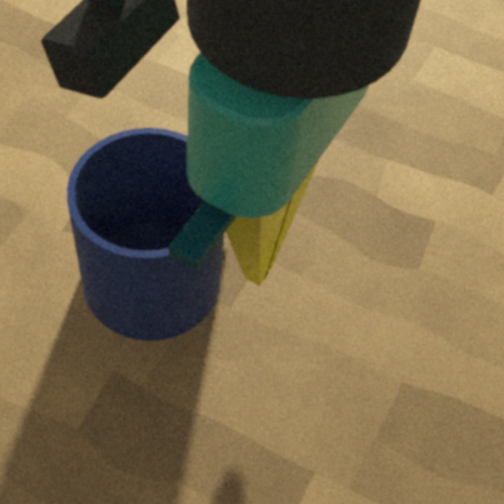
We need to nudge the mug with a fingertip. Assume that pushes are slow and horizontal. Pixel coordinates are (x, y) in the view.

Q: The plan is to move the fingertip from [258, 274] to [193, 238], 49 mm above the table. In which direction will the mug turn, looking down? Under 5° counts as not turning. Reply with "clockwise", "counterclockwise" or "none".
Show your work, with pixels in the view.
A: In the view, it goes mostly left.
The center of mass is at [158, 235]. Projected to the push's height, it's at [157, 218].
The push's line passes through the center of mass.
Pushing left, through the center of mass, slides it with almost no turn.
Answer: none
